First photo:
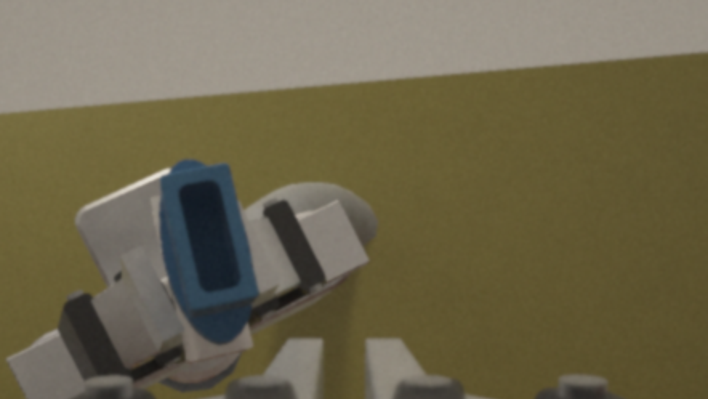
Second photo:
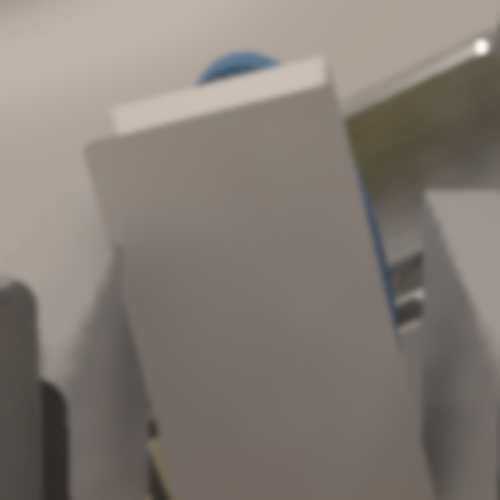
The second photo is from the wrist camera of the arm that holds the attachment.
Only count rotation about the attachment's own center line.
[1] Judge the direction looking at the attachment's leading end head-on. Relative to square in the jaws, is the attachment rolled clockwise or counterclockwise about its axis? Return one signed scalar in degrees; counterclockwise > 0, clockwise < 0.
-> -14

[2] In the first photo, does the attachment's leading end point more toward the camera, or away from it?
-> toward

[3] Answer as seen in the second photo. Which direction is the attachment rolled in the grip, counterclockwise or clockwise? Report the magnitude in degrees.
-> 14° counterclockwise

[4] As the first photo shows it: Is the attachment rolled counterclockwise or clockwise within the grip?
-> clockwise
